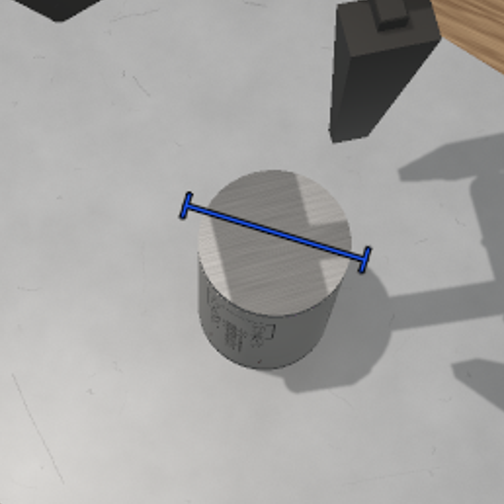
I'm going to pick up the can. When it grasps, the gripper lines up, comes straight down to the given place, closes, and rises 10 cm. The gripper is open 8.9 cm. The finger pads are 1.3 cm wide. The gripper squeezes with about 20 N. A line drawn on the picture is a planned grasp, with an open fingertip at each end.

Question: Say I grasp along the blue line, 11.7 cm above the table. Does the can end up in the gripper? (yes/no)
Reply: no
